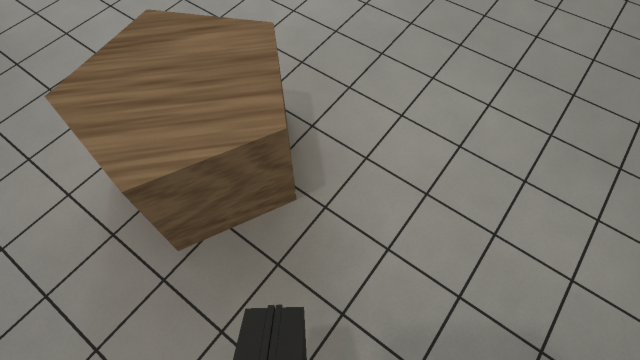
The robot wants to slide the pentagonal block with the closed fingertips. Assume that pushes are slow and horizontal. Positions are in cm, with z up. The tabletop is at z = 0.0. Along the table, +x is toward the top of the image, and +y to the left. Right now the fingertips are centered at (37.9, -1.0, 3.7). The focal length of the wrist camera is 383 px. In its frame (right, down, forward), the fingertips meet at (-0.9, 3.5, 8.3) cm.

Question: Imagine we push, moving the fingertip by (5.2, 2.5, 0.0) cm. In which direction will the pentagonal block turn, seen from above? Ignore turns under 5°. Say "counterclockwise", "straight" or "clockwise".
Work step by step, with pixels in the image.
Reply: The push goes from (278, 339) to (201, 145).
In the image, it goes mostly up.
The center of mass is at (196, 126). Projected to the push's height, it's at (182, 94).
The push's line passes through the center of mass.
Pushing up, through the center of mass, slides it with almost no turn.
Answer: straight
